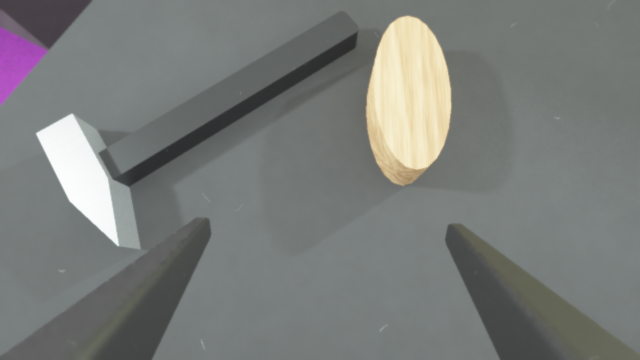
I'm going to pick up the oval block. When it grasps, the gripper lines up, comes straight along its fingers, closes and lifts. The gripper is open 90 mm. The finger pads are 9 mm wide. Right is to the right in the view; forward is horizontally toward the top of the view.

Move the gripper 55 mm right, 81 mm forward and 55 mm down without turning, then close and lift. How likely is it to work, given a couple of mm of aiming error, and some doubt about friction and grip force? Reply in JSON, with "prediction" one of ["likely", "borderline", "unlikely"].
{"prediction": "borderline"}

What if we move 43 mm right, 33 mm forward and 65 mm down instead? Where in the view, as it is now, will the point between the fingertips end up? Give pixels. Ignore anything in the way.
(397, 188)

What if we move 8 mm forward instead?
(327, 208)

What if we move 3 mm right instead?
(335, 229)

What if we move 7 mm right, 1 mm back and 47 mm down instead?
(339, 243)

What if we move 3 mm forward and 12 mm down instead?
(327, 225)

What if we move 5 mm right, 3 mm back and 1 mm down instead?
(342, 237)

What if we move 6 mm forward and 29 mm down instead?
(326, 225)

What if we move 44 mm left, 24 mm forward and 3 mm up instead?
(217, 168)
